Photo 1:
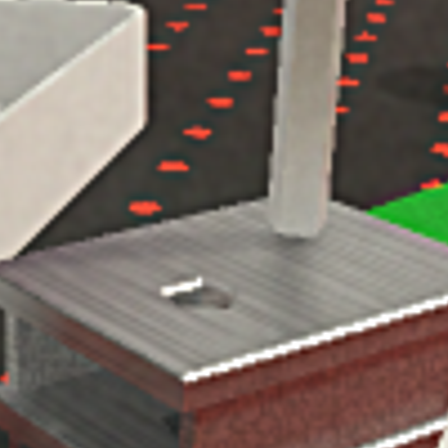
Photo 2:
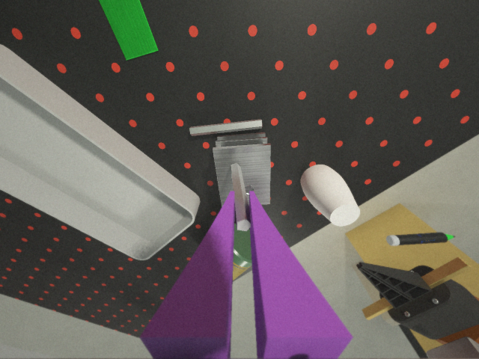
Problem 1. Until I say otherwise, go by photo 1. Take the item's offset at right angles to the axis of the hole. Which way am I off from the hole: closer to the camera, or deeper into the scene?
Deeper into the scene.
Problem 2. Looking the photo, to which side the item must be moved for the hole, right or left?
Left
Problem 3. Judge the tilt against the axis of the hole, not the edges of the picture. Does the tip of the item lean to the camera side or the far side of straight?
It leans to the far side, by 3.9°.
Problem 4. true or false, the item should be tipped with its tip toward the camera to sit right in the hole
true
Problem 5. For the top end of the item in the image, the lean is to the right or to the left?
right
